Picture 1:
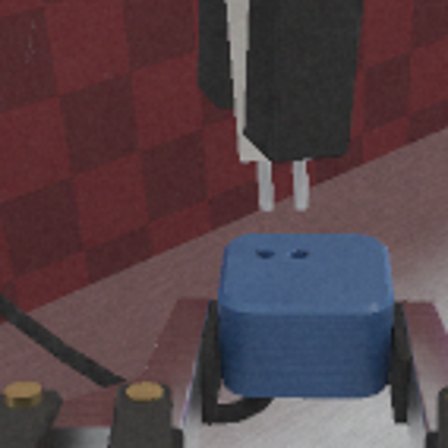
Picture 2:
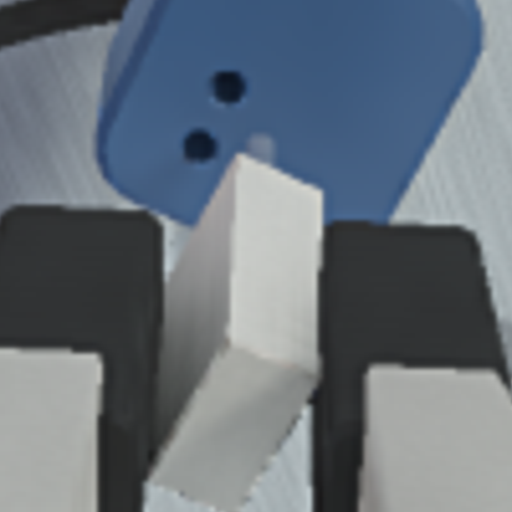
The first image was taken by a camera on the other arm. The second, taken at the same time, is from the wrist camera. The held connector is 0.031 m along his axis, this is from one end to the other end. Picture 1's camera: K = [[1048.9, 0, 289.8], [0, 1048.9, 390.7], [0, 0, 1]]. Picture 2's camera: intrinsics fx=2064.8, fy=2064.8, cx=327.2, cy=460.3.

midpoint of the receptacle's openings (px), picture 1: (281, 253)
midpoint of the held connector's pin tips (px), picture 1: (283, 207)
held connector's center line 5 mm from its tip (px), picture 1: (282, 175)
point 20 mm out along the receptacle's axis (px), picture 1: (281, 129)
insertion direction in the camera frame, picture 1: [0.00, 0.80, 0.60]
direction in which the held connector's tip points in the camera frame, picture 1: [0.05, 0.80, 0.60]
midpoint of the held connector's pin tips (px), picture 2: (243, 177)
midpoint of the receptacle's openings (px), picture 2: (213, 119)
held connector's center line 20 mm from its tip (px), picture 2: (237, 327)
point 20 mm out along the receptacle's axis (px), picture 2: (210, 241)
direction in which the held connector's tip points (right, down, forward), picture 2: [-0.01, -0.57, 0.82]
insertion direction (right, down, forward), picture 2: [-0.04, -0.54, 0.84]
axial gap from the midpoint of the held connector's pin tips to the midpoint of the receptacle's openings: 0.9 cm
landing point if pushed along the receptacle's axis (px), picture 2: (243, 126)
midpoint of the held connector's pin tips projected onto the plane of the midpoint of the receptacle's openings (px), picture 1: (284, 260)
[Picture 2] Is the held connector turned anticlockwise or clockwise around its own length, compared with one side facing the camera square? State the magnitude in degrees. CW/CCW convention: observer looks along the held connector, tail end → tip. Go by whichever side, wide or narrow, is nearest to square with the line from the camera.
25° clockwise
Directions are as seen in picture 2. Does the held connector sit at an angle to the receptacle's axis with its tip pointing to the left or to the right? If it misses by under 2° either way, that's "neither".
neither
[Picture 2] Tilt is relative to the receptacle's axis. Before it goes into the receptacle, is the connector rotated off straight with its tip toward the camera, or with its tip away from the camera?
It's rotated with its tip toward the camera.
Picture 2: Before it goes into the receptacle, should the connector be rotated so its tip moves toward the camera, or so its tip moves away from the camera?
It should be rotated so its tip moves away from the camera.
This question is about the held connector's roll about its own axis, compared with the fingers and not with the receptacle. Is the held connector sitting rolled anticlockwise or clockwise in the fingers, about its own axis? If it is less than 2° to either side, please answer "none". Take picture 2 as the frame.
clockwise
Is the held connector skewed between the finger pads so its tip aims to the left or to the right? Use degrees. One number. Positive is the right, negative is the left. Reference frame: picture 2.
0
